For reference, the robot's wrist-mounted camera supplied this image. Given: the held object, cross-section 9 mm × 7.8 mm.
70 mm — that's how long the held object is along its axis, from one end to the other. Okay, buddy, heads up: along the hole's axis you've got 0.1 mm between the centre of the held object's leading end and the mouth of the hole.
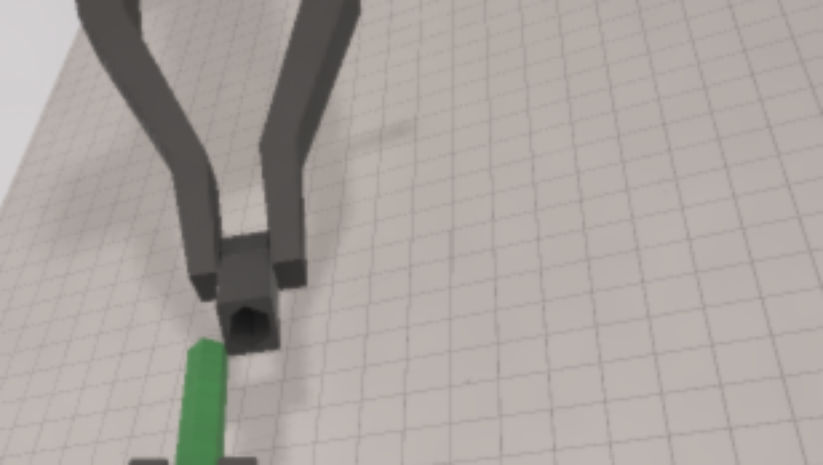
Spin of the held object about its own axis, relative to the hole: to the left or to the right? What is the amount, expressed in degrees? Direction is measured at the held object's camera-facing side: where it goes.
left, 5.1°
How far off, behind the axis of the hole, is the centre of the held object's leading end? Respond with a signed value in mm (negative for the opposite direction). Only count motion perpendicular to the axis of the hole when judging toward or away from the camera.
+7.3
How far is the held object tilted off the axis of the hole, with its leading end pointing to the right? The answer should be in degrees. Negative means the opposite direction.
0.0
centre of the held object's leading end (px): (208, 354)
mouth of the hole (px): (248, 327)
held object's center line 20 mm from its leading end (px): (203, 411)
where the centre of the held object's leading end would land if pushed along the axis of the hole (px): (208, 353)
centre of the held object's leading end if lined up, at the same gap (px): (248, 327)
